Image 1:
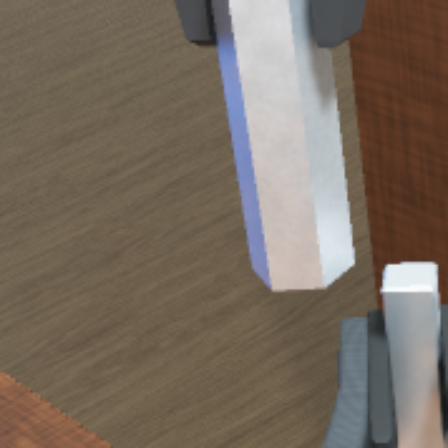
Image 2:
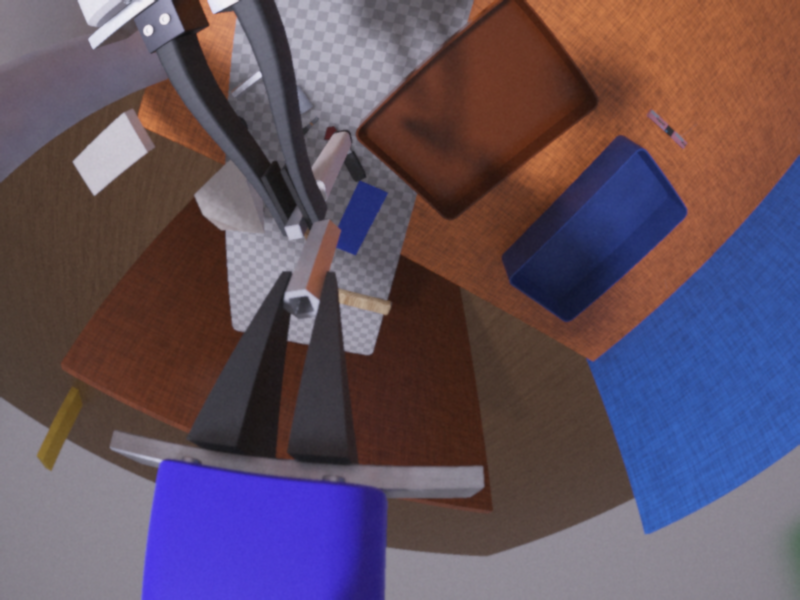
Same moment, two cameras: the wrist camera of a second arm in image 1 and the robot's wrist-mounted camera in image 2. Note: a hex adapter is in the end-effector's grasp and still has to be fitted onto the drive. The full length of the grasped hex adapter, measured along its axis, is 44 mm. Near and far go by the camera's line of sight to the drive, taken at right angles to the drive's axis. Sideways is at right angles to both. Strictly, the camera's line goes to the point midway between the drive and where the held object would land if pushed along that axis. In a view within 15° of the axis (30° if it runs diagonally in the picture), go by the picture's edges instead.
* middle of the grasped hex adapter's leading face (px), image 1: (303, 268)
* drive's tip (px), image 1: (409, 274)
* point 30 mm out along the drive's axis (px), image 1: (388, 37)
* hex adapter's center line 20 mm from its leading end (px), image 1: (283, 118)
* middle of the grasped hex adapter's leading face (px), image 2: (325, 232)
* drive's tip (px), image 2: (293, 233)
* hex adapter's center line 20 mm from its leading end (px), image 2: (315, 261)
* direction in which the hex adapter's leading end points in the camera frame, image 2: [0.02, -0.65, 0.76]
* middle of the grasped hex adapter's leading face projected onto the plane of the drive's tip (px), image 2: (325, 232)
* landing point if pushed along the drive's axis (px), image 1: (303, 269)

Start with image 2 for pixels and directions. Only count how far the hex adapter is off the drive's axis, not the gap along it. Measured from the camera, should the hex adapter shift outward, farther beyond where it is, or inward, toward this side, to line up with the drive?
Outward

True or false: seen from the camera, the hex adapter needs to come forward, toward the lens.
False
